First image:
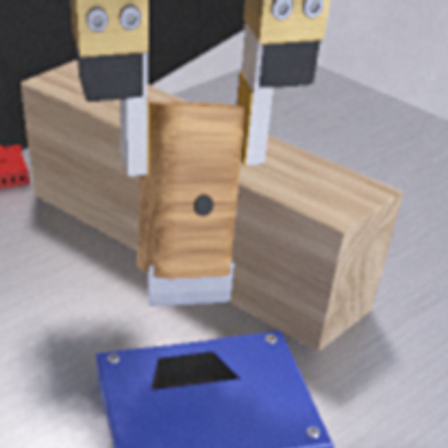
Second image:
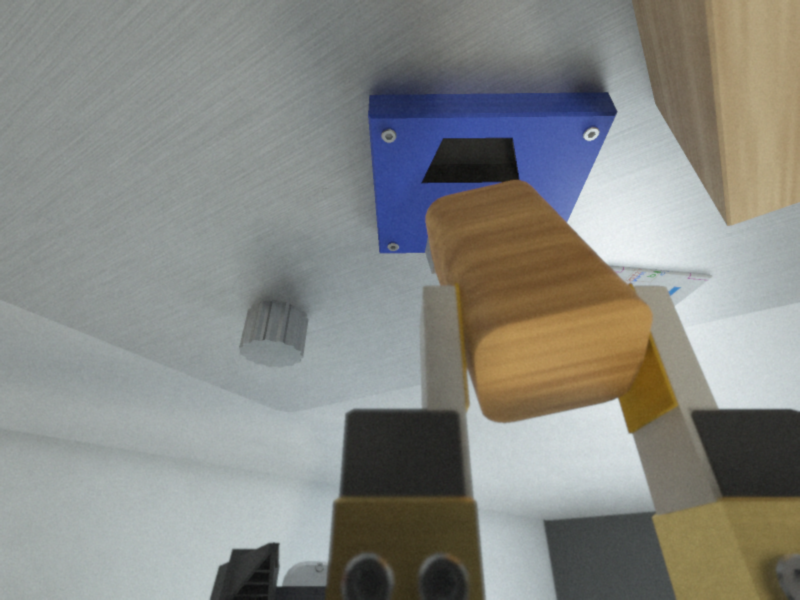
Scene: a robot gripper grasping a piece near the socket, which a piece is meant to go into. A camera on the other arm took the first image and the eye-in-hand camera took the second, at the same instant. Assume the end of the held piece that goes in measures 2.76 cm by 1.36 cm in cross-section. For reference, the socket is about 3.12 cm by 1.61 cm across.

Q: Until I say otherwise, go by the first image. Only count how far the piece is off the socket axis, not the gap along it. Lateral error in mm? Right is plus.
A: -4.2 mm

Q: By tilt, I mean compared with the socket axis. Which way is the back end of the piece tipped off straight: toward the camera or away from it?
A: The back end is tipped away from the camera.

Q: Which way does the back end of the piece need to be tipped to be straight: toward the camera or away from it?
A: The back end needs to be tipped toward the camera.

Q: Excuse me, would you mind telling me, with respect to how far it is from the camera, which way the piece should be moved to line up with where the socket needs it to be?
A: Nearer the camera
